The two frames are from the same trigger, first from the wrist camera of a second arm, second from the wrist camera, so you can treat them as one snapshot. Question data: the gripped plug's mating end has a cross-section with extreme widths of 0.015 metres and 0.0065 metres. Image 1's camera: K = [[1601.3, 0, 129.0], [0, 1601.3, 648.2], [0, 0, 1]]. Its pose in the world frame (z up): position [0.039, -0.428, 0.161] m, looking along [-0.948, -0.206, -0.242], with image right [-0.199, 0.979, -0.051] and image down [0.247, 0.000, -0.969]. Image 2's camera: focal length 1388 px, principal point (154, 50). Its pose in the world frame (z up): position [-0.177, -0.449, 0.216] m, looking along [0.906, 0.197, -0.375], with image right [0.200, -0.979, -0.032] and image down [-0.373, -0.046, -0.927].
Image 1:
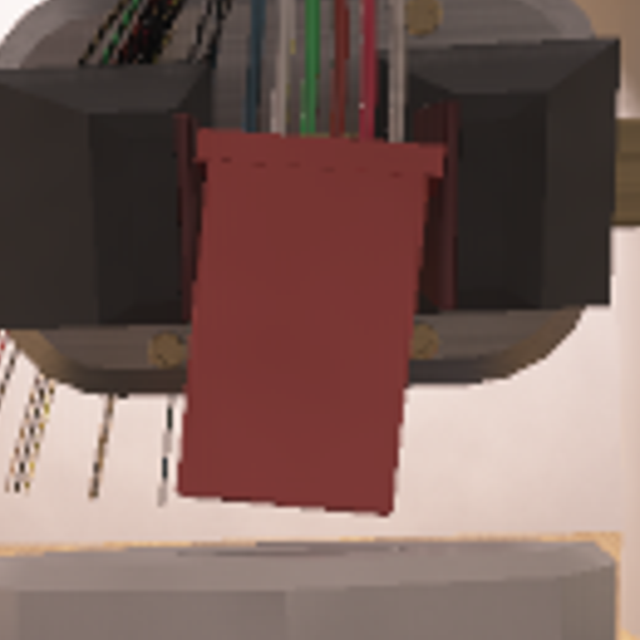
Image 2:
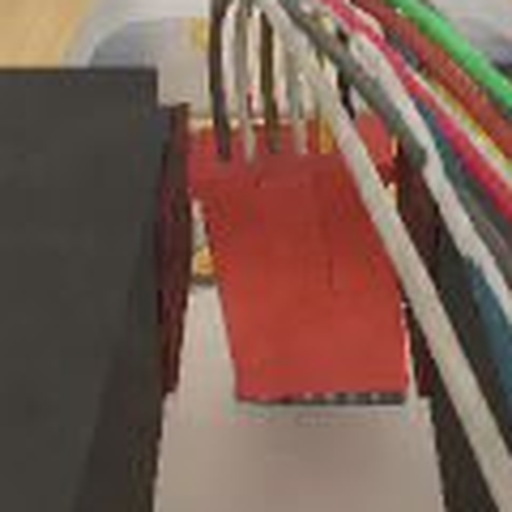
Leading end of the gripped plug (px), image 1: (283, 506)
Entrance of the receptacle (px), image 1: (288, 552)
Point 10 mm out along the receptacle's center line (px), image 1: (285, 406)
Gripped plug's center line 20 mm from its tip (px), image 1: (313, 218)
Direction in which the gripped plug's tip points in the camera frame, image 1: [-0.09, 0.99, 0.09]
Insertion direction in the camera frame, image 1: [0.03, 1.00, 0.09]
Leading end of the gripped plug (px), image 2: (323, 369)
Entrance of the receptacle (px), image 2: (319, 376)
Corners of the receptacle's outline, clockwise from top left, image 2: (234, 348), (402, 350), (409, 406), (232, 403)
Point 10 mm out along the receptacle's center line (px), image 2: (320, 293)
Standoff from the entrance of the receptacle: 3.2 mm
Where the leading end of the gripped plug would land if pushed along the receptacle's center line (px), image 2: (322, 395)
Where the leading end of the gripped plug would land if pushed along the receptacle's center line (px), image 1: (284, 551)

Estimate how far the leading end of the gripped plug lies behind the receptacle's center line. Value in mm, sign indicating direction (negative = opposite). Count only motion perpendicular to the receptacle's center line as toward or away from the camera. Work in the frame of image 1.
2.4

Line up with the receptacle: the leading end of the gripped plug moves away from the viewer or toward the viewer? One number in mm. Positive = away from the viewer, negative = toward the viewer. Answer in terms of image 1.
-2.4

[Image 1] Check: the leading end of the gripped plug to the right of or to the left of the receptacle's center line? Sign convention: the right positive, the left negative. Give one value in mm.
-0.3

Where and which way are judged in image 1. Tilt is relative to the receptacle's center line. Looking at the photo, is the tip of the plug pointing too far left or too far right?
It's pointing too far left.

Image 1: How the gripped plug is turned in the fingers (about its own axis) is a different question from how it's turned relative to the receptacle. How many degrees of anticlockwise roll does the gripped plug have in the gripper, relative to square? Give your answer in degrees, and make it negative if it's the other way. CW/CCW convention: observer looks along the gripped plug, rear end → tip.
-1

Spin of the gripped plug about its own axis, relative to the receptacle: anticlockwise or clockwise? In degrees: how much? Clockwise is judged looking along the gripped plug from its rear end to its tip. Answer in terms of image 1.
Clockwise, 2°

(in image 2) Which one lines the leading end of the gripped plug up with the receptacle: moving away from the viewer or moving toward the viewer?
Away
